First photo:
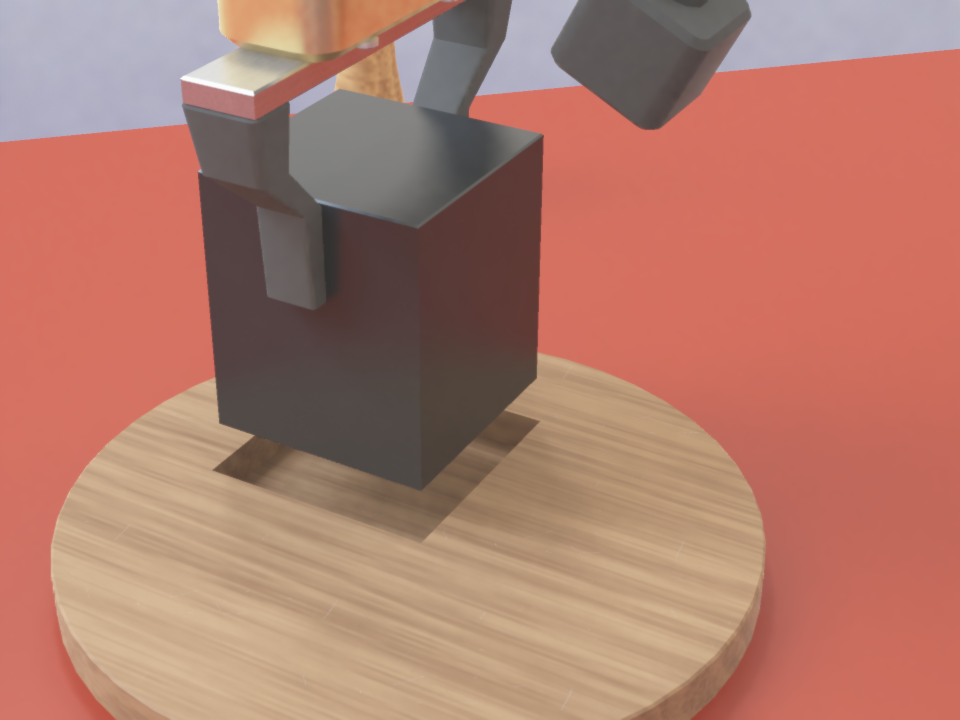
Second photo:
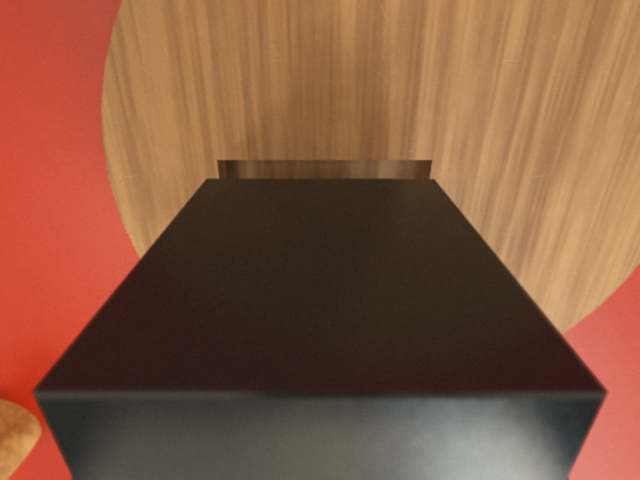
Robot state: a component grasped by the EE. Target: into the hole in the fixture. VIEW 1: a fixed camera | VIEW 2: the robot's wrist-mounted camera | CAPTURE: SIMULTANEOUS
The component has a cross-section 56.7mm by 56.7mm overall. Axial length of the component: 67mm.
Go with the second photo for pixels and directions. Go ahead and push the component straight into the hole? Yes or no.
No. Move the component 1.2 mm right. Then guide it straight in.
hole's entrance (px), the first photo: (380, 445)
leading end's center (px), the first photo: (381, 401)
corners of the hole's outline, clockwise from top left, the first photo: (211, 470), (345, 362), (540, 421), (421, 543)
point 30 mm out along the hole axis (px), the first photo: (377, 341)
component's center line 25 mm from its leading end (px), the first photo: (379, 313)
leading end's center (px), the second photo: (320, 274)
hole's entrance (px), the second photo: (324, 253)
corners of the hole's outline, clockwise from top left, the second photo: (216, 159), (432, 159), (409, 329), (237, 329)
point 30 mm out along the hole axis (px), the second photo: (325, 314)
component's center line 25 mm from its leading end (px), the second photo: (320, 333)
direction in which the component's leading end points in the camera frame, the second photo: [0.00, -0.46, 0.89]
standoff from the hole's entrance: 12.1 mm
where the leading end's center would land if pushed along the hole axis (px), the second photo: (320, 253)
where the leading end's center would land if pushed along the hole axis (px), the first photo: (382, 442)
